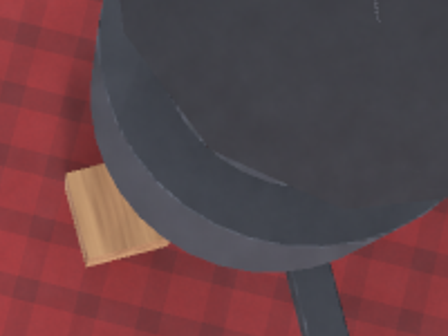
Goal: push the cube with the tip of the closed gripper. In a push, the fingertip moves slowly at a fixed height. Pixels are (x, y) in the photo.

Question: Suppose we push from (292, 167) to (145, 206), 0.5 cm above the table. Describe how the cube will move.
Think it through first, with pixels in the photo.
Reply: In the photo, it goes mostly left.
The center of mass is at (117, 210).
The push's line passes through the center of mass.
Pushing left, through the center of mass, slides it with almost no turn.
Answer: It slides along with almost no turn.
